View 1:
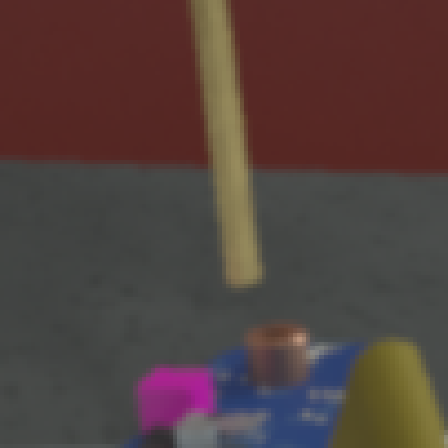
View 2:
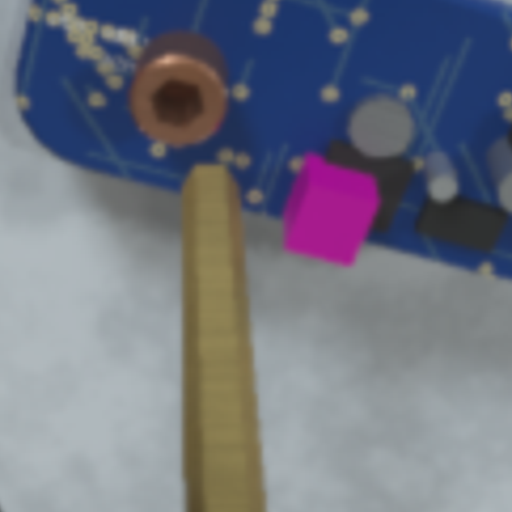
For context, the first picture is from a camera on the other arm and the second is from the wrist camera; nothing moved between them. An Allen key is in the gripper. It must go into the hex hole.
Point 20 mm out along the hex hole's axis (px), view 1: (264, 217)
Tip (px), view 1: (244, 281)
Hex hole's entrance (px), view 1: (275, 333)
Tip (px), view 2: (210, 185)
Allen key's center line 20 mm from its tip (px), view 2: (215, 302)
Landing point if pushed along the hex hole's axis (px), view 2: (212, 138)
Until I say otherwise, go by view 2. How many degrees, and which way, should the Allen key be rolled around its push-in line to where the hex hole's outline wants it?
16° clockwise.
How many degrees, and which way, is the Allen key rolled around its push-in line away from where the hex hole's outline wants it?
16° counterclockwise.
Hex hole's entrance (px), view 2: (177, 103)
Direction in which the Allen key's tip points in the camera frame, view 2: [-0.07, -0.58, 0.81]
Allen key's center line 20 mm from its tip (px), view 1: (230, 162)
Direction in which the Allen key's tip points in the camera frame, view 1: [0.16, 0.98, 0.15]
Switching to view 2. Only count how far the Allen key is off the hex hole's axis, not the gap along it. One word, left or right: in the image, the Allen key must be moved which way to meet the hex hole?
left
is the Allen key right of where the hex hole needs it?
yes
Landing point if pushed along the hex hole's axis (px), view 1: (250, 343)
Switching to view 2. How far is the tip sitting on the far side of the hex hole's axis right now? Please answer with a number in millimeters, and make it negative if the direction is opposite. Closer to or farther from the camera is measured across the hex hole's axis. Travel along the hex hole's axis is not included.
3.8
